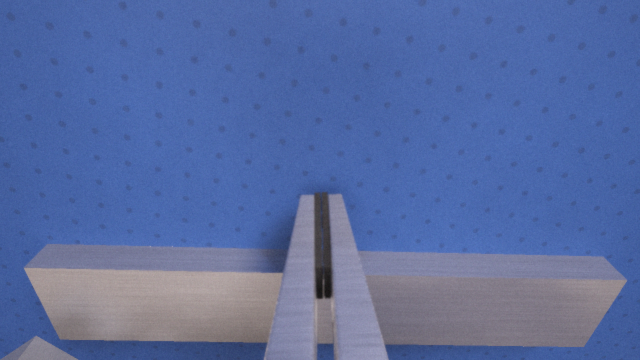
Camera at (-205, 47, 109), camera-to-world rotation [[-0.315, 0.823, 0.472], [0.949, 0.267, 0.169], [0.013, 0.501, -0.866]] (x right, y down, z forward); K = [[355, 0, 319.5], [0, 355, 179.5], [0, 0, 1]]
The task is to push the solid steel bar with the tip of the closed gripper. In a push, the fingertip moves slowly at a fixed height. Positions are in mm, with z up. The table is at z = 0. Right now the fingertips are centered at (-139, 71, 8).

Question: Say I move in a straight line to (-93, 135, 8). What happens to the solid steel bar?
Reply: It slides, and turns clockwise by about 20° (seen from above).
